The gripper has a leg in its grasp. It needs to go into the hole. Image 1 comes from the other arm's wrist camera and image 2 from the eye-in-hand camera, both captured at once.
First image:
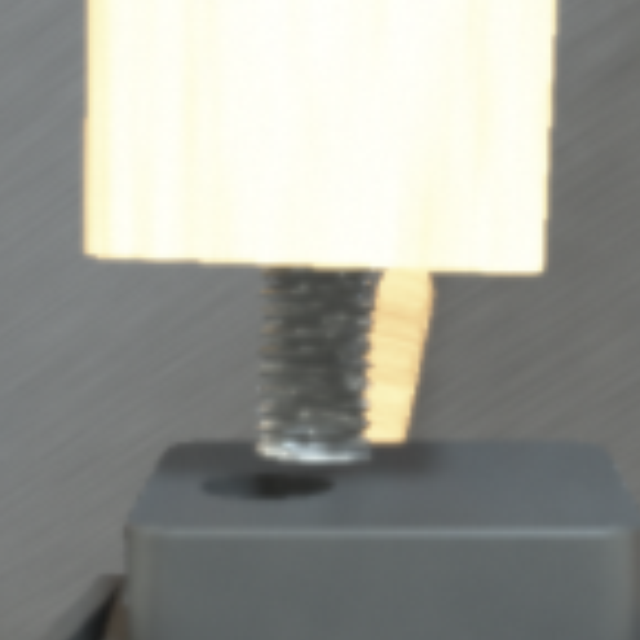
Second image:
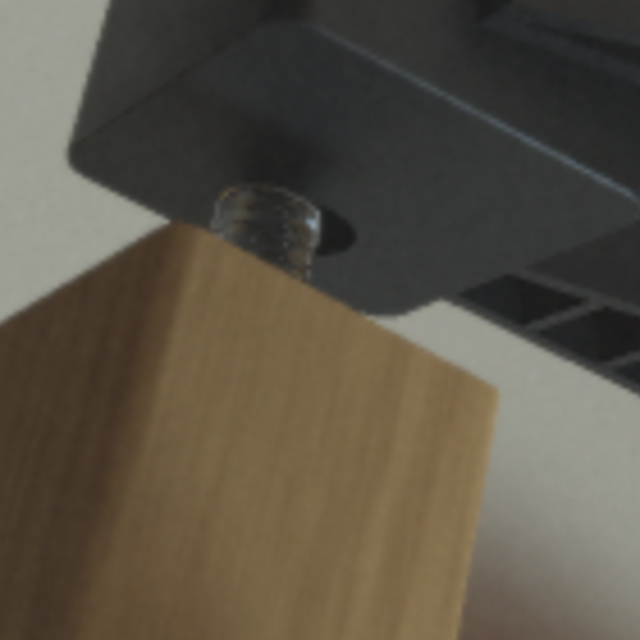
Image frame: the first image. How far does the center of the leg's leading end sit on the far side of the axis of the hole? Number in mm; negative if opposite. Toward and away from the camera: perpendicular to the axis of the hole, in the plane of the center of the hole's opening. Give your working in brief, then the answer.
The first image: leading end at (312, 454), hole at (267, 486)
The second image: leading end at (269, 208), hole at (298, 227)
Let g be the gap along the axis, d the offset away from the first image's camera, and s the offset to the right in the first image
s ≈ 3.0 mm
In the first image it looks 2.1 mm out along the axis: 0.98 g + 0.19 d = 2.1
In the second image it looks -2.4 mm across the axis (right is positive): -0.89 d + 0.46 s = -2.4
Solving: g = 1.3 mm, d = 4.2 mm
Answer: 4.2
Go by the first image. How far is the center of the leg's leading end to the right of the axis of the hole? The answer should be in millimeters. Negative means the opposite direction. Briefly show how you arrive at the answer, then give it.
Leading end at (312, 454), hole at (267, 486)
Gap along the axis ≈ 1.3 mm
Pushed straight in, it lands at (313, 474)
Its miss has a component of 46.1 px right
Scale that way ≈ 15.17 px/mm
Offset = 46.1 / 15.17 = 3.0 mm
Answer: 3.0
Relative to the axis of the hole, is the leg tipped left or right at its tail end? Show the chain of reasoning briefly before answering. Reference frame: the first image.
Leading end at (312, 454)
20 mm back along its center line: (322, 148)
If it were straight, that would be at (310, 148)
The difference has a component of 12.4 px right
At about 15.53 px/mm, that's 12.4 / 15.53 = 0.8 mm
Its tail end leans asin(0.8 / 20) = 2° that way, so its leading end points left
Answer: Right
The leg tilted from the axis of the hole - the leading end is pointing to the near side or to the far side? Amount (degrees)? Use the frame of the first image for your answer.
Near side, 2°
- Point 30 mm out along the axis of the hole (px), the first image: (260, 7)
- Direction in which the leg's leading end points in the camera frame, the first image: [-0.04, 0.97, 0.24]
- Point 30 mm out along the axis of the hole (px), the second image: (217, 593)
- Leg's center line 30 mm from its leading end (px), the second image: (180, 574)
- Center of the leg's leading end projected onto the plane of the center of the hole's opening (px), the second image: (273, 193)
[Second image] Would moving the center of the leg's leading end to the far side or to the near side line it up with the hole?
Far side
